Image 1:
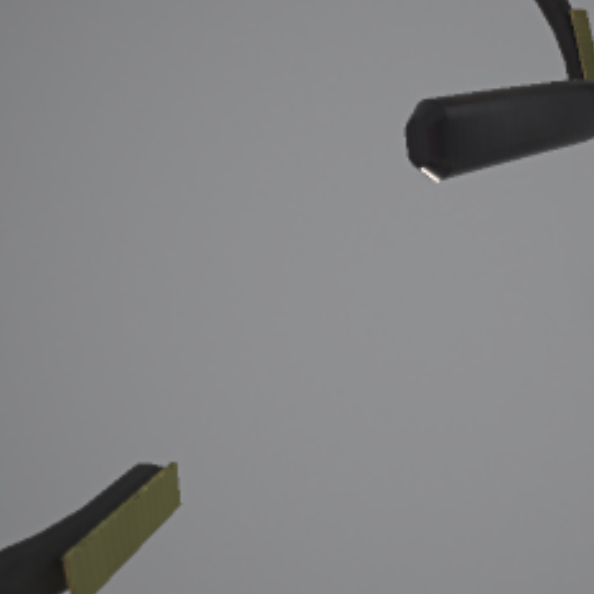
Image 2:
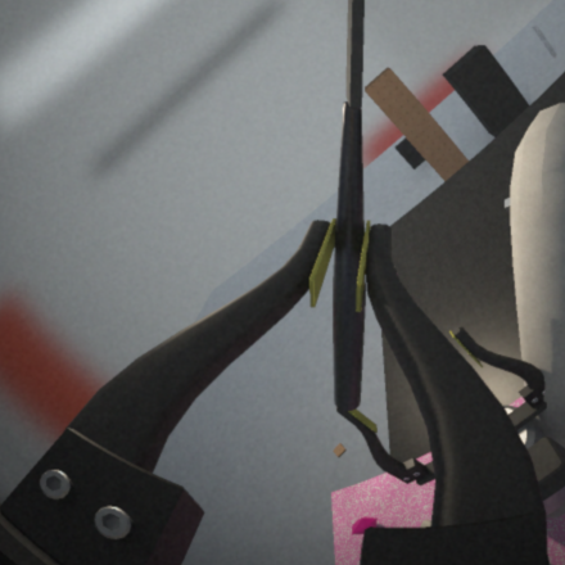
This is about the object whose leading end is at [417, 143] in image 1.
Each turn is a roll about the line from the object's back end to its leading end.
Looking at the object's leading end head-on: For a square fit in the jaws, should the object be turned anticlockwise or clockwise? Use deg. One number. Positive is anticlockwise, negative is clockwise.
+8.4

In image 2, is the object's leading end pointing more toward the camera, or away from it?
away

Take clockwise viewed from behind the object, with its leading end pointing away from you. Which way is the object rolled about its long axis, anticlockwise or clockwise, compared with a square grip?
anticlockwise

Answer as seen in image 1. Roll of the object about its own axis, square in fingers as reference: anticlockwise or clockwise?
clockwise
